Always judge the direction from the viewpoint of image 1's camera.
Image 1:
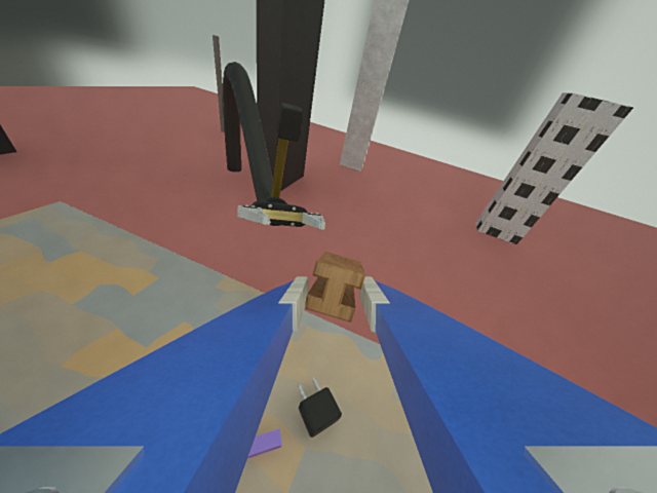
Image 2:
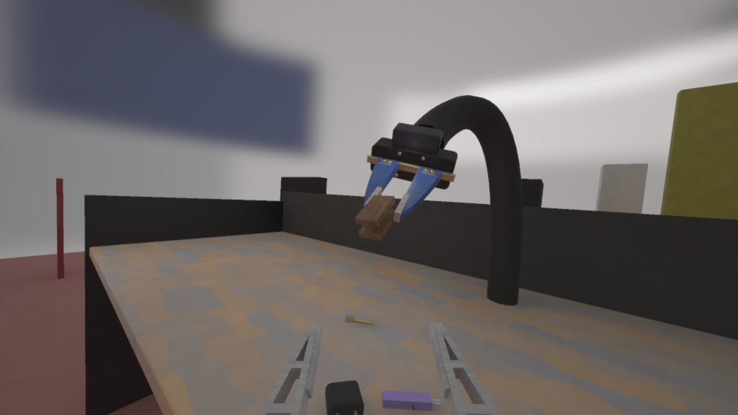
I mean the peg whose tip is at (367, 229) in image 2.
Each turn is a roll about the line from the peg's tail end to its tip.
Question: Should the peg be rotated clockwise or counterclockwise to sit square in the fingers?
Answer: Counterclockwise
